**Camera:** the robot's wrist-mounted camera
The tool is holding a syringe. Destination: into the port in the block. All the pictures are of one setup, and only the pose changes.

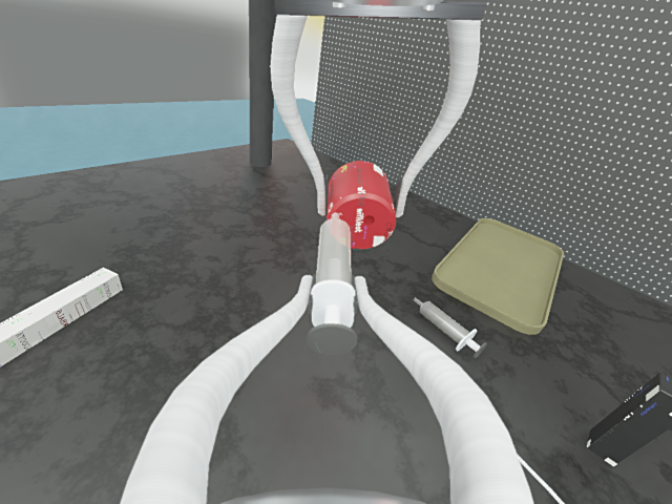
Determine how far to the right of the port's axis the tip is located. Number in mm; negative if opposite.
-20
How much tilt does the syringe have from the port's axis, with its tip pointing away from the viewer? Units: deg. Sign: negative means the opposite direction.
0
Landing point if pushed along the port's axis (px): (335, 203)

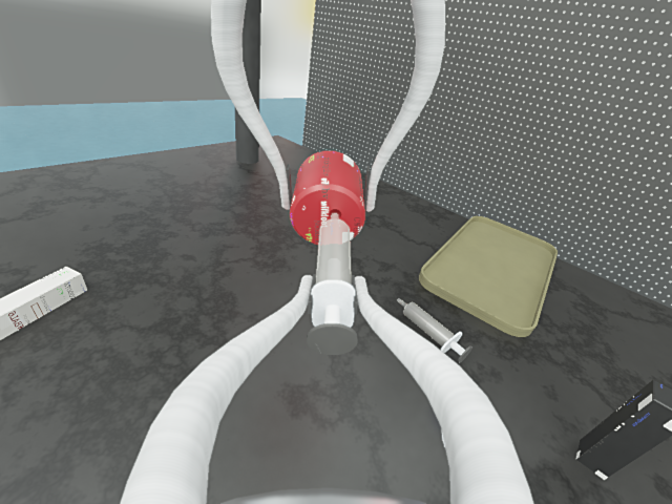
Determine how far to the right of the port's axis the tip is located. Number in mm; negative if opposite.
0
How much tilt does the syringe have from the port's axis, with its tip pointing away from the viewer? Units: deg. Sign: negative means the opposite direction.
0
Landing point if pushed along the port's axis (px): (335, 214)

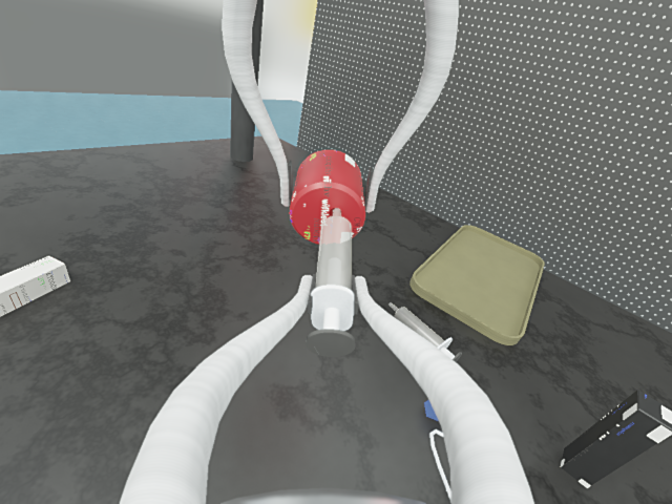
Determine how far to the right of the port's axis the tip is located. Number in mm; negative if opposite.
1
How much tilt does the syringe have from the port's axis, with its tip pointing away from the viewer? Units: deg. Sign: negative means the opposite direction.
-5
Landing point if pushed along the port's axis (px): (337, 210)

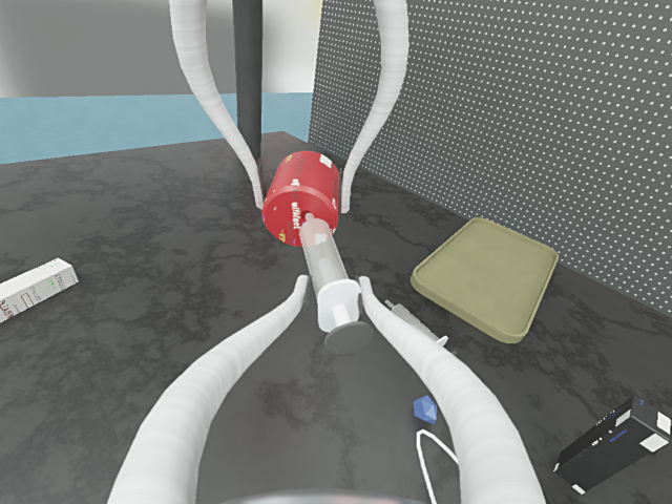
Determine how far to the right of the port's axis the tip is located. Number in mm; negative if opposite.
2
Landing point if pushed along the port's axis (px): (309, 214)

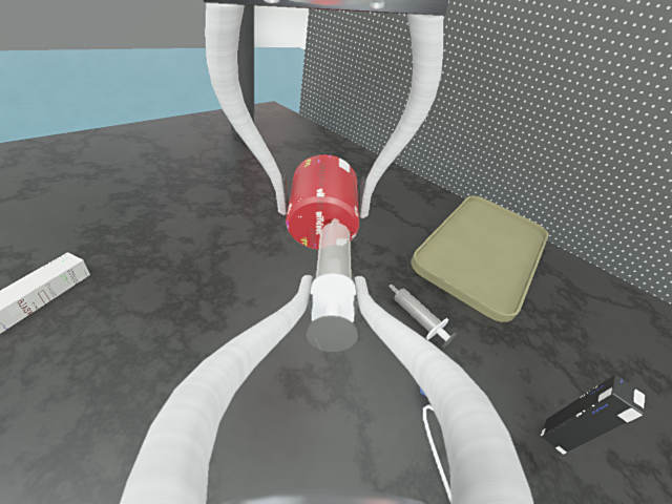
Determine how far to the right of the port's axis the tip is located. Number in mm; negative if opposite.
3
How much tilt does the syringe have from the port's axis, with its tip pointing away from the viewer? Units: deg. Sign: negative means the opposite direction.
12
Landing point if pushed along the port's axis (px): (335, 218)

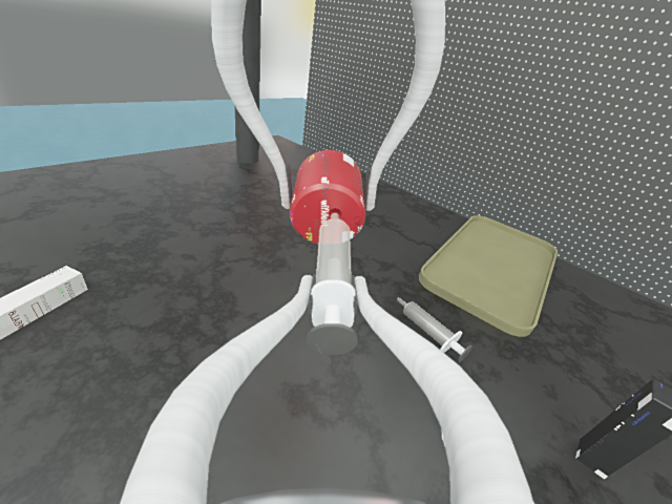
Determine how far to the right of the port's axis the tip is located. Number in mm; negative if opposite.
0
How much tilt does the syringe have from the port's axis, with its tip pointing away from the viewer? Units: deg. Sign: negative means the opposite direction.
0
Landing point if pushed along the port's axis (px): (335, 213)

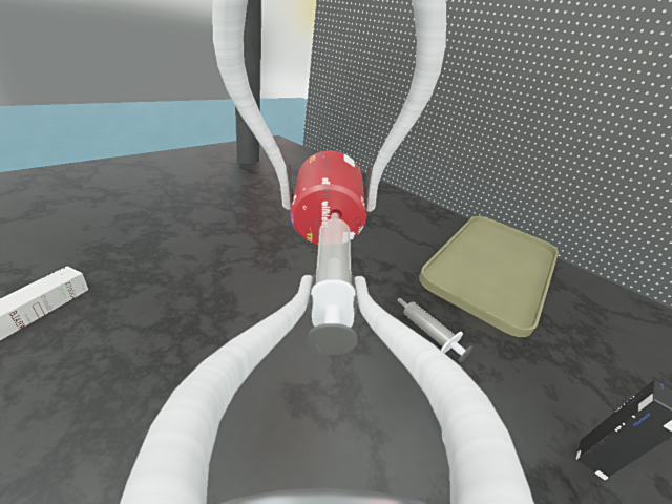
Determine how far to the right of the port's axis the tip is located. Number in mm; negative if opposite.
0
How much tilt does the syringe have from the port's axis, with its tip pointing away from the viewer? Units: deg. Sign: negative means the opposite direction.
0
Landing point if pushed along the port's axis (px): (335, 214)
